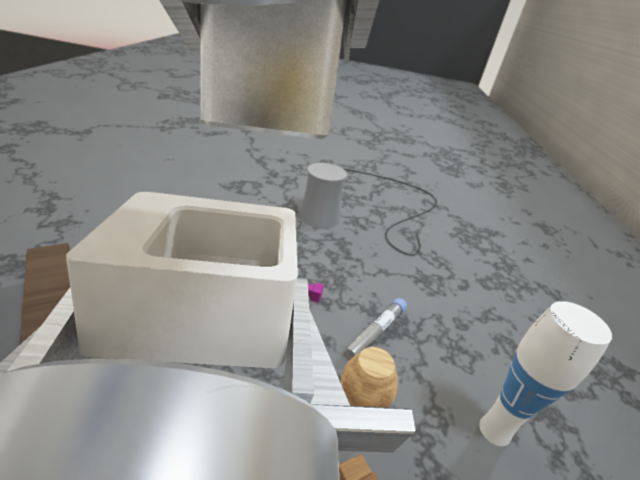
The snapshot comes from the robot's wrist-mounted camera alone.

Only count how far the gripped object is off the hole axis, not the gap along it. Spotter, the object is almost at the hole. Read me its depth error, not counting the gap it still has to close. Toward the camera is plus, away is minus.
-12 mm
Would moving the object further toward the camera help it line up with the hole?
Yes
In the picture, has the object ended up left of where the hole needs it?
No
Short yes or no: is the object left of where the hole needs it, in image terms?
No
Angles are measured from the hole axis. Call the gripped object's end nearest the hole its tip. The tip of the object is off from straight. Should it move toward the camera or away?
away
